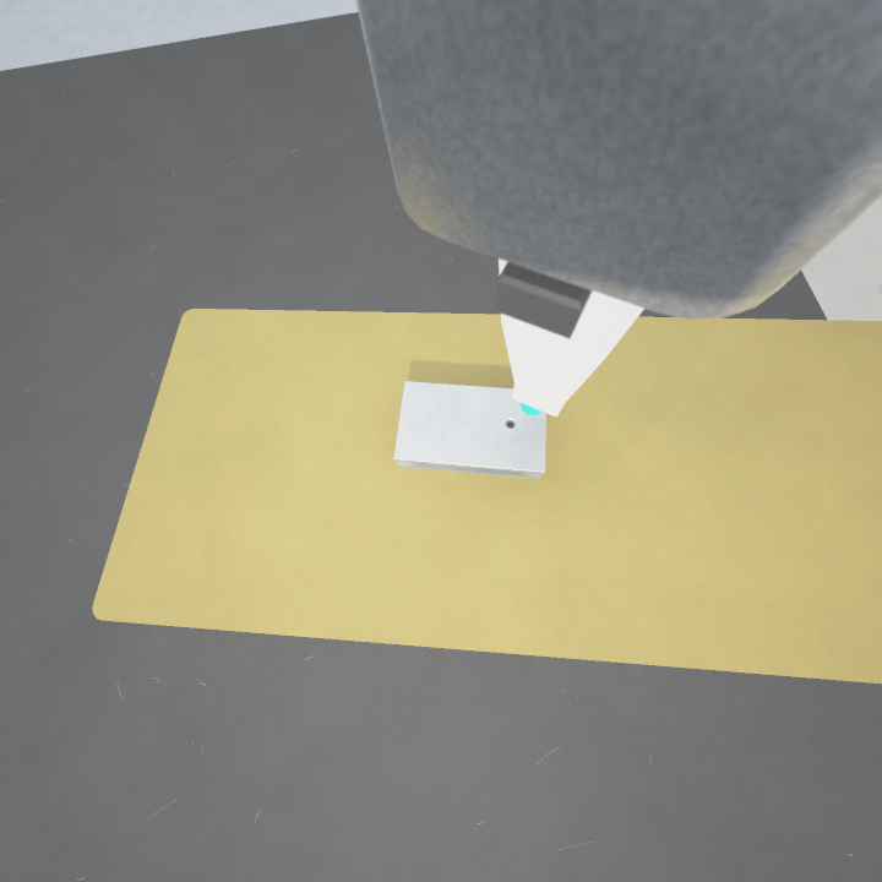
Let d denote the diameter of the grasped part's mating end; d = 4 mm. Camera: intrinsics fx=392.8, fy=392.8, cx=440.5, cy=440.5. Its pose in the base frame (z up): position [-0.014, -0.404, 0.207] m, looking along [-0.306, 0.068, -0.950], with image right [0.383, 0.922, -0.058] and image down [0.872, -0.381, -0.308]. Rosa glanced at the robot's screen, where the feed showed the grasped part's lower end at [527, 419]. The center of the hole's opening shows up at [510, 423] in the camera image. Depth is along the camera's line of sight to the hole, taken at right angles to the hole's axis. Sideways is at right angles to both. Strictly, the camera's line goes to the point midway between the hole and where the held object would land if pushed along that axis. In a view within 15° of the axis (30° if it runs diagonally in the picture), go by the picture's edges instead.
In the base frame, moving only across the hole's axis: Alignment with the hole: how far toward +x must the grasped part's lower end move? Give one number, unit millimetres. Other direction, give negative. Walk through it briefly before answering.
Move to the right ≈ -7.6 mm, along [0.70, 0.71, 0.00]
Move away from the viewer ≈ -2.0 mm, along [-0.71, 0.70, 0.00]
x: -7.6 × 0.7 + -2.0 × -0.71 = -3.9 mm
So: -3.9
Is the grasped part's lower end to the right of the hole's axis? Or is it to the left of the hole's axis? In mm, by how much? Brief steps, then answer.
Leading end at [527, 419], hole at [510, 423]
Gap along the axis ≈ 8.3 mm
Pushed straight in, it lands at [524, 424]
Its miss has a component of 13.8 px to the right
Scale that way ≈ 1.81 px/mm
Offset = 13.8 / 1.81 = 7.6 mm
So: 7.6 mm right
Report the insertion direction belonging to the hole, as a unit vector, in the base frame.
[0.00, 0.00, -1.00]
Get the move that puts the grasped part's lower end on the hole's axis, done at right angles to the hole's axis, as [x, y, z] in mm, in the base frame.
[-3.9, -6.9, 0.0]
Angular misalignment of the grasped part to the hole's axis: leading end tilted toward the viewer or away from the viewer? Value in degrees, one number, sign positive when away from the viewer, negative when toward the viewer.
+2
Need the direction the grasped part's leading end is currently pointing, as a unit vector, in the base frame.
[0.00, 0.04, -1.00]
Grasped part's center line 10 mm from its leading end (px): [529, 412]
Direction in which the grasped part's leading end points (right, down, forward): [0.09, 0.29, 0.95]
